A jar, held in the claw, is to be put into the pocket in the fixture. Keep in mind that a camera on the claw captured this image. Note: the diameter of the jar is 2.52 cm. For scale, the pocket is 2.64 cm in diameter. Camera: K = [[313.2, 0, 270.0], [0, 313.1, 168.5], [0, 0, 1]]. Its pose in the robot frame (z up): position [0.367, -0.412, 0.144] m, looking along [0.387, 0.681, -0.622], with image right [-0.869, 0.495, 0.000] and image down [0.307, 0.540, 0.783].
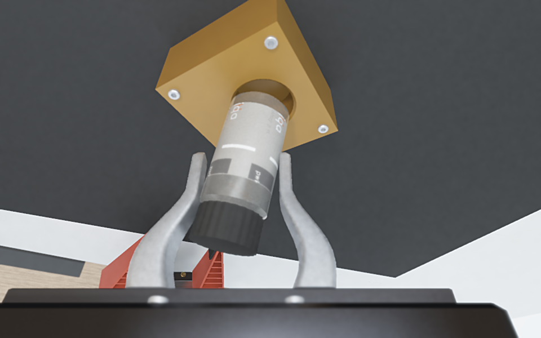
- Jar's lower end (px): (260, 108)
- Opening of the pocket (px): (263, 106)
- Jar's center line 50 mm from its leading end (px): (230, 219)
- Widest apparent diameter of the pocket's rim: 60 px
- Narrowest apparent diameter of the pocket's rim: 47 px
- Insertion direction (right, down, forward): [0.00, -0.78, 0.62]
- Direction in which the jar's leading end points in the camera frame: [0.21, -0.88, 0.44]
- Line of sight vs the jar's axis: 54°
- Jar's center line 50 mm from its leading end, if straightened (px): (257, 209)
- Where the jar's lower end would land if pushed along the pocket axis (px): (261, 103)
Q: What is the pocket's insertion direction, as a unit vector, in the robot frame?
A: [0.00, 0.00, -1.00]
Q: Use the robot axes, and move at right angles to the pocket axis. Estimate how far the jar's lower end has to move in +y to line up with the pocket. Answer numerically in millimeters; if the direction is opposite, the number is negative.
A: 2.0
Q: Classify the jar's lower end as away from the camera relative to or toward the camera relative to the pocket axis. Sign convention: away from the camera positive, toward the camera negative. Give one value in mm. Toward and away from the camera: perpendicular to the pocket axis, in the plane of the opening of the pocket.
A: -1.6
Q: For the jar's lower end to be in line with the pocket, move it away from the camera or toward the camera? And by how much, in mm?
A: Away, 1.6 mm
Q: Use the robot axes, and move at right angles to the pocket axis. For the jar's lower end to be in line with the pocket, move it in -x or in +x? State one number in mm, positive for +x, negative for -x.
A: -0.1
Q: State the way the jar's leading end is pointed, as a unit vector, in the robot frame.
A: [-0.28, -0.07, -0.96]
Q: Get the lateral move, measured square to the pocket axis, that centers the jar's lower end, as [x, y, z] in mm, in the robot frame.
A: [-0.1, 2.0, 0.0]
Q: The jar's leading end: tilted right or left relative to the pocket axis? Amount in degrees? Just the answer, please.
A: Right, 11°
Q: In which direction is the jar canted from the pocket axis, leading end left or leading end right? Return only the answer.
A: Right
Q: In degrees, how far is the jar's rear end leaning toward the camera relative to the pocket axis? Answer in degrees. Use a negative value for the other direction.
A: -12
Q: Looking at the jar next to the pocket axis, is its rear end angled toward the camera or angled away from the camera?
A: Away
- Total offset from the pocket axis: 2.0 mm
